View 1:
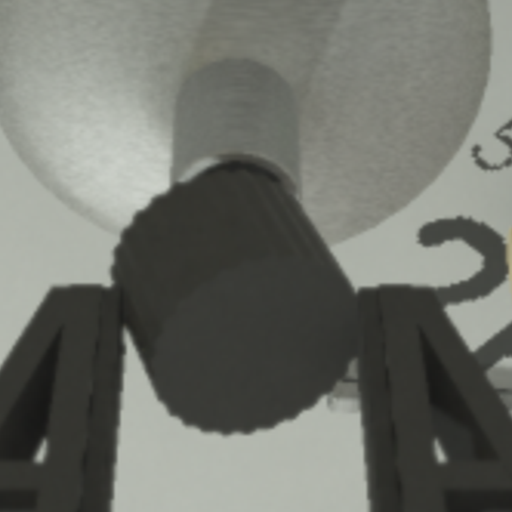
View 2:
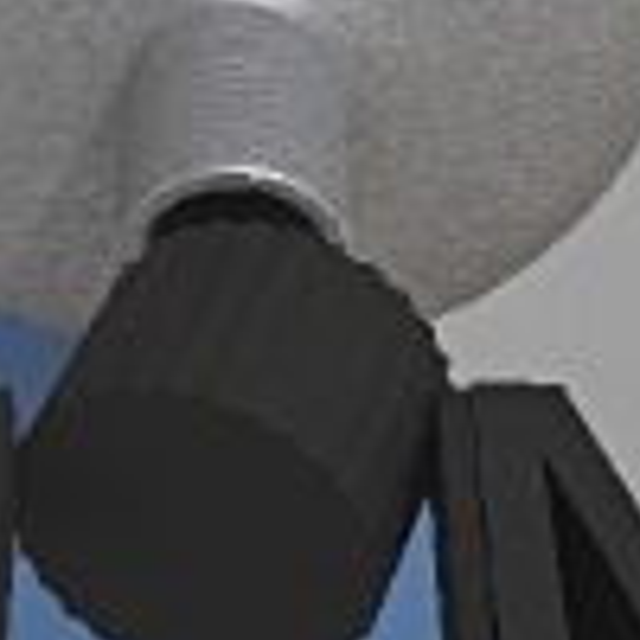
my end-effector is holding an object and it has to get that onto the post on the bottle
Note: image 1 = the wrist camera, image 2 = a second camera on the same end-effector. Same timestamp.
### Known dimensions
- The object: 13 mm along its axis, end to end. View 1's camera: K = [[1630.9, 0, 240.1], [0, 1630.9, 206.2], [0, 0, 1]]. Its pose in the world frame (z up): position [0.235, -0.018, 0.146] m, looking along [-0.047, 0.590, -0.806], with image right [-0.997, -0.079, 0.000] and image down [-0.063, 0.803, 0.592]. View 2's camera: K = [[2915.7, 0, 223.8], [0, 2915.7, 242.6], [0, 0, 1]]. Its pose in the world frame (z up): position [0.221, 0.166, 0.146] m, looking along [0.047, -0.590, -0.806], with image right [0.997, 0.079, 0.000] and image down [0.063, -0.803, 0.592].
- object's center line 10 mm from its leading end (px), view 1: (246, 325)
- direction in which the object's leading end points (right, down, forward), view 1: [-0.32, -0.54, 0.78]
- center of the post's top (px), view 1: (235, 206)
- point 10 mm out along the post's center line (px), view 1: (235, 272)

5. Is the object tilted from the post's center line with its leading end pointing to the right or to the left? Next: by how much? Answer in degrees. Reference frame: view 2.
right, 18.7°

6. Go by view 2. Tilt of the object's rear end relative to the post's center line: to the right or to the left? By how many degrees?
left, 18.7°
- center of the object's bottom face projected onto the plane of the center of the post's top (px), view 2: (274, 272)

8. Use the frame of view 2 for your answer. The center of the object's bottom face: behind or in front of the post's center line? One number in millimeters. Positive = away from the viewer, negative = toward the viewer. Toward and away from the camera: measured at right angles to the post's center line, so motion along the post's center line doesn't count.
0.4
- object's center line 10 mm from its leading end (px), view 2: (213, 499)
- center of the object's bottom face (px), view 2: (277, 372)
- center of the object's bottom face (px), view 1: (210, 259)
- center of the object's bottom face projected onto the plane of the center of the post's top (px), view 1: (212, 203)
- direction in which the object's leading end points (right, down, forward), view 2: [0.32, -0.58, 0.75]
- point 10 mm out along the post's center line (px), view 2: (233, 385)
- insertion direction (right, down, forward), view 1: [0.00, -0.59, 0.81]

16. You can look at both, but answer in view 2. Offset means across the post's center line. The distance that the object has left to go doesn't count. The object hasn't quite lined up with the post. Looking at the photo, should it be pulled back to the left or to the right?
It should be pulled back to the left.

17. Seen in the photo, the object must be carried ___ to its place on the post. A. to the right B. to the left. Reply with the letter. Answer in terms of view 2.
B
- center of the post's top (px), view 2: (233, 267)
